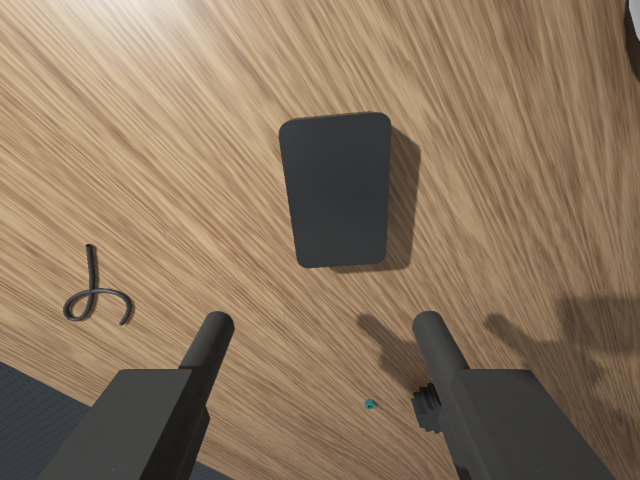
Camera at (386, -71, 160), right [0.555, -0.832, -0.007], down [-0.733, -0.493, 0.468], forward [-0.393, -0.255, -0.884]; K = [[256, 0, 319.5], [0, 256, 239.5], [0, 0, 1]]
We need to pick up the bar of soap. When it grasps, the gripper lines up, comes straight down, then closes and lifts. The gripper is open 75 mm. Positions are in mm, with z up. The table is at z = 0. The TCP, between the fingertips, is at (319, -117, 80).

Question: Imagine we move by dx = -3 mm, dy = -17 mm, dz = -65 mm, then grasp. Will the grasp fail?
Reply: Yes

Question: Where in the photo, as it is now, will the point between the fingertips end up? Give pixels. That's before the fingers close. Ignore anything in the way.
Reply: (341, 262)
